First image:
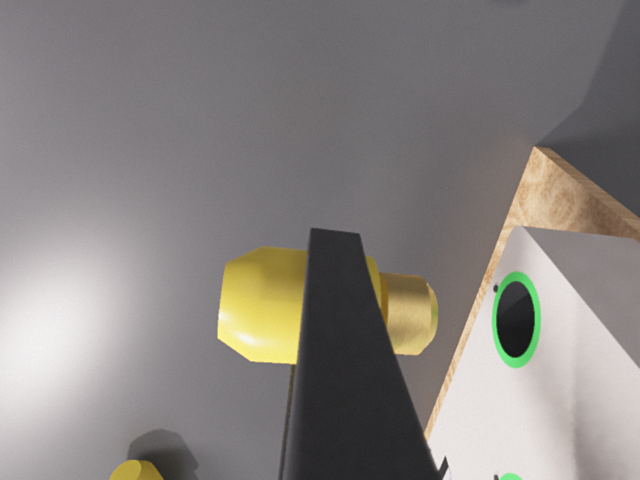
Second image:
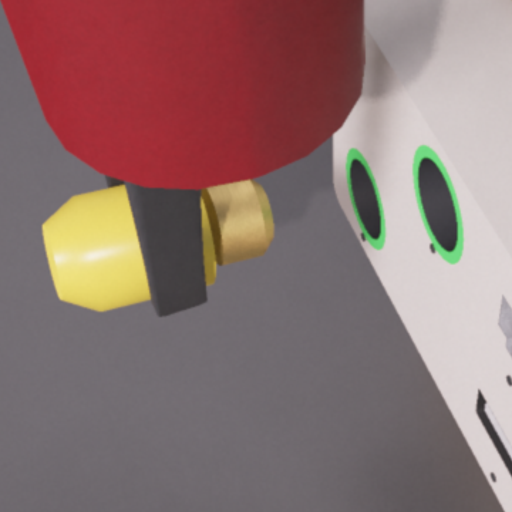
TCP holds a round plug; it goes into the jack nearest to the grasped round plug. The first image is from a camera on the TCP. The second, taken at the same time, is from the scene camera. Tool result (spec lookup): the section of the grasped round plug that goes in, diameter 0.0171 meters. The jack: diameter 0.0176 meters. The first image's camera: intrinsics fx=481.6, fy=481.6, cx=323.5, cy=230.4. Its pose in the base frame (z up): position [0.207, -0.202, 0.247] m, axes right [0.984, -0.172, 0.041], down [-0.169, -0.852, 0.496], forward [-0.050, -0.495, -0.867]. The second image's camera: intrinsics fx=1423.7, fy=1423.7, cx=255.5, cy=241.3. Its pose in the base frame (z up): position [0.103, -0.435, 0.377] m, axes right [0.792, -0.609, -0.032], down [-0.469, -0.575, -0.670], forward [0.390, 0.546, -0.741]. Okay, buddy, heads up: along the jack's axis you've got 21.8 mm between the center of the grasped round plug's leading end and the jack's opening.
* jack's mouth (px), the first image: (514, 319)
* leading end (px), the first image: (427, 315)
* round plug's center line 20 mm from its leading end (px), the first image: (337, 308)
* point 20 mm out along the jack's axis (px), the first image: (430, 311)
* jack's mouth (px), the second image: (365, 199)
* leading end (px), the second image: (264, 212)
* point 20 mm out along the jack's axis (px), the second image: (275, 224)
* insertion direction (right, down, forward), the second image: [0.94, -0.26, 0.20]
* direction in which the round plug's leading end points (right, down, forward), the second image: [0.95, -0.23, 0.22]
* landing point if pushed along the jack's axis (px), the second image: (363, 185)
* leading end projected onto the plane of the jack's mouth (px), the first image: (521, 324)
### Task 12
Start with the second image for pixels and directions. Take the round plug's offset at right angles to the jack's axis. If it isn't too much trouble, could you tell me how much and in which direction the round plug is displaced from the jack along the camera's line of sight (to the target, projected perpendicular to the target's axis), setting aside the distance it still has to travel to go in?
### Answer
1.6 mm toward the camera
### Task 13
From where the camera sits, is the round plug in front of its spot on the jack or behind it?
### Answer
in front
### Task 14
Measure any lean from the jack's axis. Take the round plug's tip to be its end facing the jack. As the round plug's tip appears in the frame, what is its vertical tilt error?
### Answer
Tip tilted down
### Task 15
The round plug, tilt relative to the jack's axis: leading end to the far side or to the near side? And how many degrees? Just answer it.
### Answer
1.3 degrees to the far side
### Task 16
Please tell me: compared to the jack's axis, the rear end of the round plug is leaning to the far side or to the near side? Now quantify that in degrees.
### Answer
1.3 degrees to the near side
